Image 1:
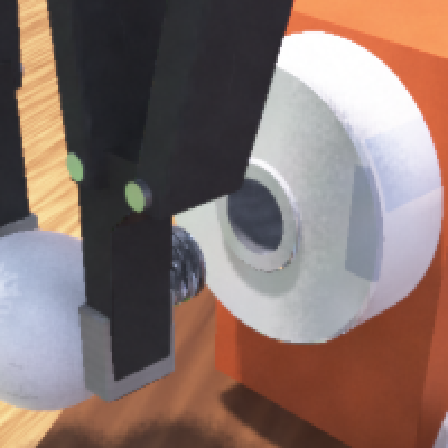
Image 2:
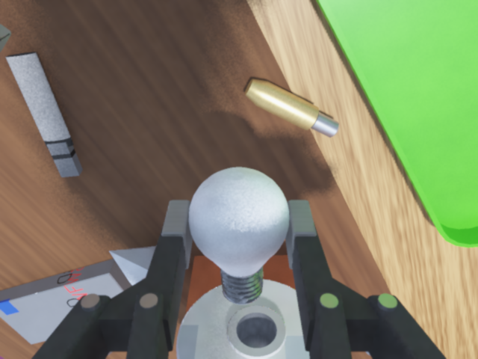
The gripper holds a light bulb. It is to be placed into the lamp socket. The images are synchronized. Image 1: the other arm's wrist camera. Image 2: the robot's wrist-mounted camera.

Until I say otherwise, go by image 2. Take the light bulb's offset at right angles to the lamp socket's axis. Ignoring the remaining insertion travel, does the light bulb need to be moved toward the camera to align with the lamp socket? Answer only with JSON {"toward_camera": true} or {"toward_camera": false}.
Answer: {"toward_camera": false}
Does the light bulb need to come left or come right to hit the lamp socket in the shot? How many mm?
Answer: Right, 6 mm
